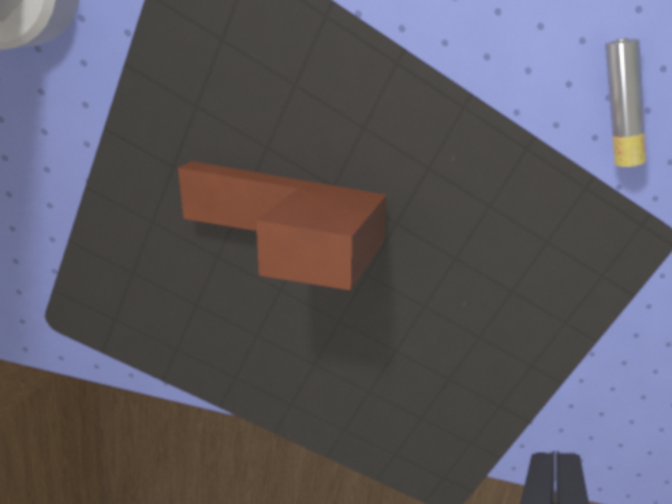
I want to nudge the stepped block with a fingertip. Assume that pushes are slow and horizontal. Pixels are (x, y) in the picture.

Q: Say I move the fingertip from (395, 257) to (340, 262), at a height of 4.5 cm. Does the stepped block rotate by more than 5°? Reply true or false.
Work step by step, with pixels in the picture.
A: In the picture, it goes mostly left.
The center of mass is at (307, 224). Projected to the push's height, it's at (295, 235).
The push's line passes below the center of mass.
Pushing left, below the center of mass, turns it clockwise.
Answer: true
